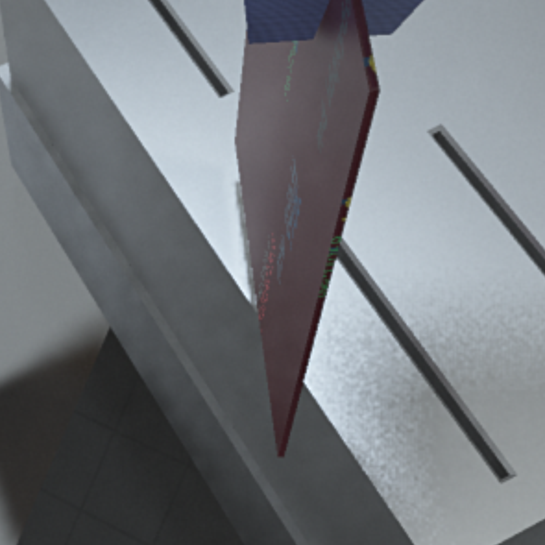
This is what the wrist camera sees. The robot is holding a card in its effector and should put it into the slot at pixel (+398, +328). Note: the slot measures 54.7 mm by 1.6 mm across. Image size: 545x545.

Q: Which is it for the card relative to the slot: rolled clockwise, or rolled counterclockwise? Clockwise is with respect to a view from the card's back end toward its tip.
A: Clockwise
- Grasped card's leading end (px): [257, 290]
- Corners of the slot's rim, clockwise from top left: [300, 202], [308, 198], [507, 469], [498, 473]
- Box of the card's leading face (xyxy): [235, 149, 282, 449]
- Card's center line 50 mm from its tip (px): [289, 89]
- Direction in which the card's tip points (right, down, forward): [0.09, 0.44, 0.90]
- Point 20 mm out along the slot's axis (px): [422, 264]
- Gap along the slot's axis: 7.7 mm
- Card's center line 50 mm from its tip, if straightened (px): [289, 89]
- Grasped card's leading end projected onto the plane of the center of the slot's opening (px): [254, 313]
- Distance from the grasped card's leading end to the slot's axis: 21.9 mm
